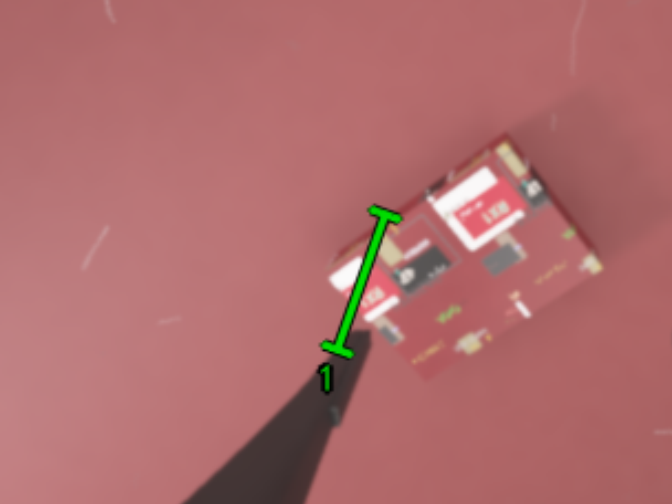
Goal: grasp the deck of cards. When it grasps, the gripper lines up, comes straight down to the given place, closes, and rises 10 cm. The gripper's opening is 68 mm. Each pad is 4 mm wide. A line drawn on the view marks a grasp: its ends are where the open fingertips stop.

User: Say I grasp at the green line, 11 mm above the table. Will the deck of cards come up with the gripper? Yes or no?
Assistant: No
